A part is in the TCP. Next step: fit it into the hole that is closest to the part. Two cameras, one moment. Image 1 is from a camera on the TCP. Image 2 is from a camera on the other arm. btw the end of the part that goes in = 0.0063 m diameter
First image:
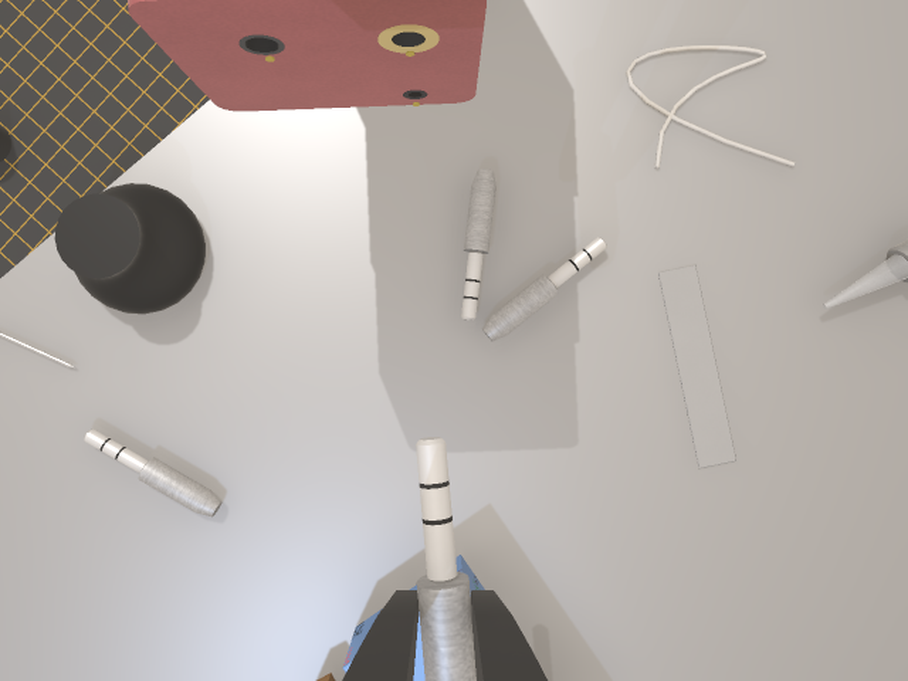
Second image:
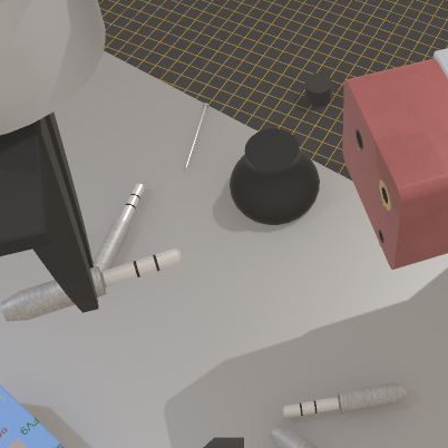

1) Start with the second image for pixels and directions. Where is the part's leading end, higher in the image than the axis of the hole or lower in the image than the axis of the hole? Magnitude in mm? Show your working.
Tip at [180, 254], hole at [384, 195]
Gap along the axis ≈ 84.5 mm
Pushed straight in, it lands at [386, 197]
Its miss has a component of 2.6 px toward the bottom of the picture
Scale that way ≈ 2.46 px/mm
Offset = 2.6 / 2.46 = 1.1 mm
Answer: 1.1 mm lower

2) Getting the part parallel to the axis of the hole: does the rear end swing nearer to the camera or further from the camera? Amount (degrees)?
2° further

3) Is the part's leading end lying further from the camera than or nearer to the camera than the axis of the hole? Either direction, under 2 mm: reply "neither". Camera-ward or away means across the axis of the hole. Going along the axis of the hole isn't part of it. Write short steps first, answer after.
The second image: tip at [180, 254], hole at [384, 195]
The first image: tip at [430, 438], hole at [408, 39]
Let g be the gap along the axis, d the offset away from the second image's camera, and s the offset downward in the second image
s ≈ 1.1 mm
In the second image it looks 81.7 mm out along the axis: 0.97 g + 0.24 d = 81.7
In the first image it looks 1.3 mm across the axis (right is positive): -0.51 d + 0.86 s = 1.3
Solving: g = 84.4 mm, d = -0.7 mm
Answer: neither
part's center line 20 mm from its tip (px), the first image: [438, 532]
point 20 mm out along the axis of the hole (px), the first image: [412, 133]
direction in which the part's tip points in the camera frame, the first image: [-0.09, -1.00, 0.00]
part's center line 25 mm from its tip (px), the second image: [115, 275]
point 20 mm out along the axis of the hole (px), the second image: [338, 208]
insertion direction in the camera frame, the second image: [0.94, -0.24, 0.24]
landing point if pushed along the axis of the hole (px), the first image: [414, 39]

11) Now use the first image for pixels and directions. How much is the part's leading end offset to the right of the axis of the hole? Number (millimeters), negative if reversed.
1.3

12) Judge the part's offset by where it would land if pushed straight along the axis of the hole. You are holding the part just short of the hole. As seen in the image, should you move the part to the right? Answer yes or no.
No

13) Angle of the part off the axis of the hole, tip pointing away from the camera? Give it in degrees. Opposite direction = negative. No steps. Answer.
0
